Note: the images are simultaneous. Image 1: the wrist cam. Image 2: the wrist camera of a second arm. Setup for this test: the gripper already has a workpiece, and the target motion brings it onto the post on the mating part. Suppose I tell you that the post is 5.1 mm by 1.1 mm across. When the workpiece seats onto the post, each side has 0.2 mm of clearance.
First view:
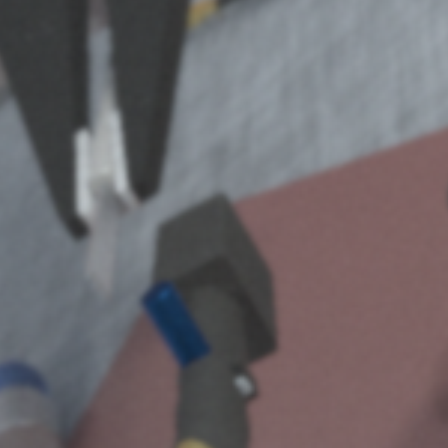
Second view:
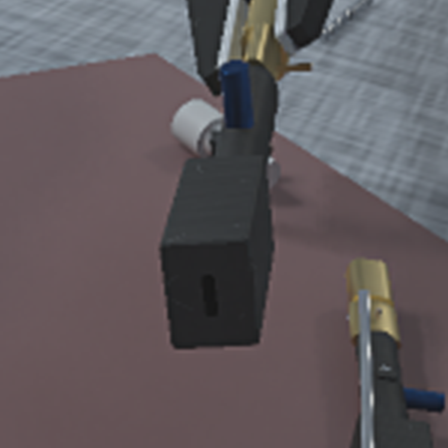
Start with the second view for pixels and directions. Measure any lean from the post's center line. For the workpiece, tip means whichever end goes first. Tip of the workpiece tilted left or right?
Left
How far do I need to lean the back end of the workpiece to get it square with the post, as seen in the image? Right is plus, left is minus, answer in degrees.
-2°
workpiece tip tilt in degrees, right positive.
-2
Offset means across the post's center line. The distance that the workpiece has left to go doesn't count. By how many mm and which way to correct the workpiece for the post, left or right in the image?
17.3 mm right
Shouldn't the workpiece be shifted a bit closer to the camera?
Yes
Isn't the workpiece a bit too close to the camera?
No
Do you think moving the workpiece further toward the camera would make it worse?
No
